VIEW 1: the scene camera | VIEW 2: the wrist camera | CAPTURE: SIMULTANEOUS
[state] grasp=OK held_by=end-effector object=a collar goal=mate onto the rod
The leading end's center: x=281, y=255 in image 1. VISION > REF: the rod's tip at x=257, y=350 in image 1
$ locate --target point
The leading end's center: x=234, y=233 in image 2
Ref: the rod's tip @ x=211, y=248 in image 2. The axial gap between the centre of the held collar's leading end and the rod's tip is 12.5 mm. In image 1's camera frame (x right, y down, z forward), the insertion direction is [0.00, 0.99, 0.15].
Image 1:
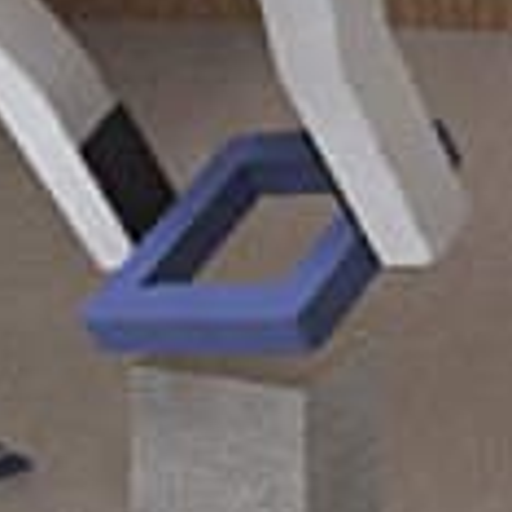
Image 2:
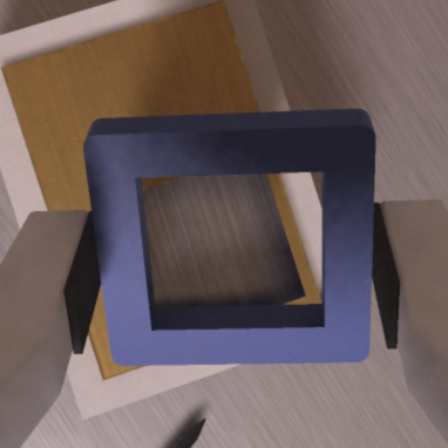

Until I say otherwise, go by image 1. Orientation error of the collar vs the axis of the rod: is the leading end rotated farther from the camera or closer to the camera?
farther
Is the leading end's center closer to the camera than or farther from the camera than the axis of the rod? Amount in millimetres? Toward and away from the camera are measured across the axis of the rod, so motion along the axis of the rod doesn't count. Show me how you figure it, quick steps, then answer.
Leading end at x=281, y=255, rod at x=257, y=350
Gap along the axis ≈ 12.5 mm
Pushed straight on, it lands at x=281, y=348
Its miss has a component of 1.8 px farther from the camera
Scale that way ≈ 2.27 px/mm
Offset = 1.8 / 2.27 = 0.8 mm
Final answer: 0.8 mm farther
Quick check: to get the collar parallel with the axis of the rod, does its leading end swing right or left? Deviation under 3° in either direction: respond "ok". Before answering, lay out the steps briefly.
Leading end at x=281, y=255
10 mm back along its center line: x=247, y=195
If it were straight, that would be at x=281, y=180
The difference has a component of 34.0 px left
At about 7.68 px/mm, that's 34.0 / 7.68 = 4.4 mm
Its rear end leans asin(4.4 / 10) = 26° that way, so its leading end points right
Final answer: left
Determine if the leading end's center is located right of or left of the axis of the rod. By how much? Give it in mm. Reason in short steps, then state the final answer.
Leading end at x=281, y=255, rod at x=257, y=350
Gap along the axis ≈ 12.5 mm
Pushed straight on, it lands at x=281, y=348
Its miss has a component of 24.3 px right
Scale that way ≈ 7.59 px/mm
Offset = 24.3 / 7.59 = 3.2 mm
Final answer: 3.2 mm right
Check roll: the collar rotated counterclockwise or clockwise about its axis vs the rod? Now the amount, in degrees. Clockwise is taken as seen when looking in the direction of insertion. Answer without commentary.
14° clockwise
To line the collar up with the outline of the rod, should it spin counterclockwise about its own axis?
yes
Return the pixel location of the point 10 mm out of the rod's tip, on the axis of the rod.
x=257, y=276
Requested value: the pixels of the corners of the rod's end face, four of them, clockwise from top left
x=129, y=365, x=216, y=315, x=380, y=337, x=303, y=389
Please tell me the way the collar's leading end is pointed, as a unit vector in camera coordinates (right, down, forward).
[0.44, 0.81, 0.38]
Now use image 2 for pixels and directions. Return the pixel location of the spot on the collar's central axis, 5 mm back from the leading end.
x=233, y=251
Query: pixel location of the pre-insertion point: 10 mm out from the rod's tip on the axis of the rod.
x=220, y=251
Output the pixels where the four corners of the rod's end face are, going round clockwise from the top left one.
x=115, y=199, x=259, y=152, x=306, y=296, x=162, y=345
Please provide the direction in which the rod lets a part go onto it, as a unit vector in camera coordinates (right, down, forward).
[-0.11, 0.02, 0.99]
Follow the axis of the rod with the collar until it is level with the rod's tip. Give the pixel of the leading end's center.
x=222, y=231
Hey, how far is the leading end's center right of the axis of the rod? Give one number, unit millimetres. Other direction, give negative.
+1.7
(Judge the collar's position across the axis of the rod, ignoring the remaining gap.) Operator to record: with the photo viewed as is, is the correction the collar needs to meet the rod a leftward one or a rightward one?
Leftward
